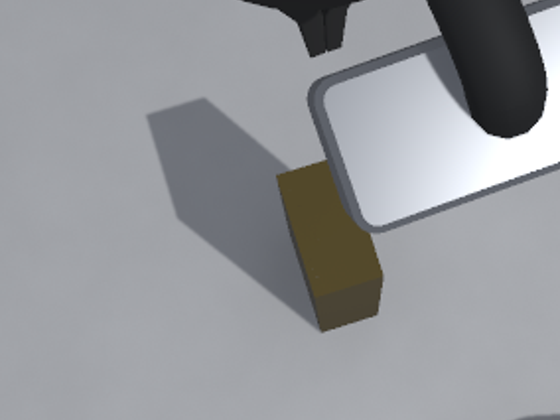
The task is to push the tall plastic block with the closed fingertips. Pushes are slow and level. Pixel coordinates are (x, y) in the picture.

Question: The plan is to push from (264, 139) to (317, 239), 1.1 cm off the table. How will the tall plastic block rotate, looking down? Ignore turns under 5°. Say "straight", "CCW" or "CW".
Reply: straight

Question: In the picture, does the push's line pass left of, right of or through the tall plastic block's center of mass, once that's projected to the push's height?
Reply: Through it

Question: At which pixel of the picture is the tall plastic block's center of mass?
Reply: (331, 251)

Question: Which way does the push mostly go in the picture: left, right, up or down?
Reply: down
